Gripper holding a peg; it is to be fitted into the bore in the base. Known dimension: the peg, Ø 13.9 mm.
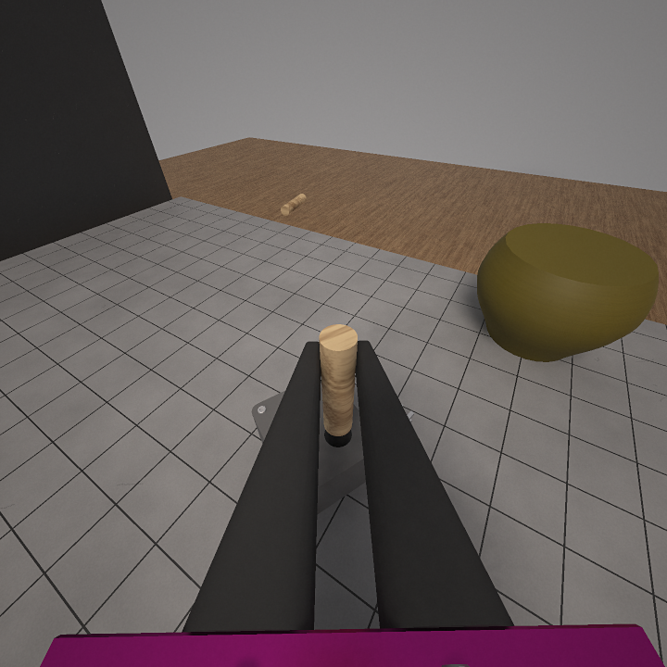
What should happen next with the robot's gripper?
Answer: It's lined up and straight, so slide it straight in.
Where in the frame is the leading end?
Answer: [338, 423]
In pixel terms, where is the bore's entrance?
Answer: [338, 434]
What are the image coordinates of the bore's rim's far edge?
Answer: [338, 421]
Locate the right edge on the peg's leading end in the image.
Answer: [352, 423]
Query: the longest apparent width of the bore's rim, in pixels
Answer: 28 px
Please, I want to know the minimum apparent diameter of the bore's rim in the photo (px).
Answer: 25 px
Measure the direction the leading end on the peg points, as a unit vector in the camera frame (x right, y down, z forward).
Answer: [0.01, 0.73, 0.68]
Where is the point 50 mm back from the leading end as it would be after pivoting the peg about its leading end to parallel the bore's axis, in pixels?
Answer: [338, 352]
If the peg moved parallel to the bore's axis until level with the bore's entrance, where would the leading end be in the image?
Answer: [338, 433]
